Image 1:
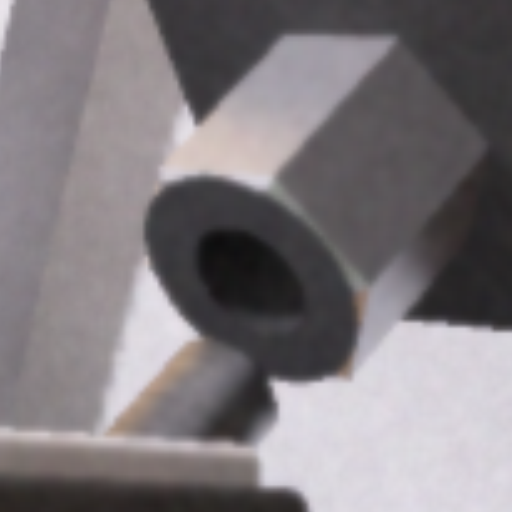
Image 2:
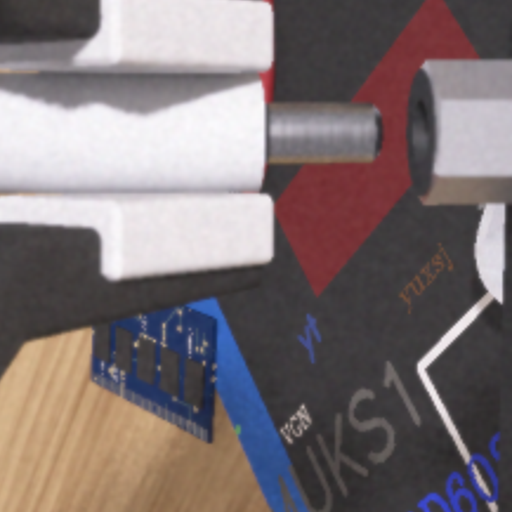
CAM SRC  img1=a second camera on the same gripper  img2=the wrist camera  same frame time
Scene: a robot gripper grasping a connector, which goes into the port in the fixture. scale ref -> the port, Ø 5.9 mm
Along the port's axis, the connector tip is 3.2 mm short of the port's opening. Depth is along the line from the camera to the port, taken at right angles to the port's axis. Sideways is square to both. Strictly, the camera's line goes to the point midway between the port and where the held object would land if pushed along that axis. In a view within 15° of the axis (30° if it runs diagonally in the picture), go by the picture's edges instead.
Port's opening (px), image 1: [250, 280]
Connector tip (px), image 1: [236, 376]
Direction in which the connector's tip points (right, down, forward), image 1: [0.54, -0.67, 0.51]
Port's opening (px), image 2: [420, 132]
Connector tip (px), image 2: [378, 132]
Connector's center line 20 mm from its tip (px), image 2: [156, 133]
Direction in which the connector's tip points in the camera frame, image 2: [0.99, 0.00, 0.13]
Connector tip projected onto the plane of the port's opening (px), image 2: [413, 132]
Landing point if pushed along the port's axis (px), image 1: [274, 333]

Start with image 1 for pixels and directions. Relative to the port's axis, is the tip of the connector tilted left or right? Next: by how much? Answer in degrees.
0 degrees

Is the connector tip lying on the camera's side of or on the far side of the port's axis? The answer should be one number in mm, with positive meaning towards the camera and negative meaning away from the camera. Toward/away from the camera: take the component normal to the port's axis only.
-2
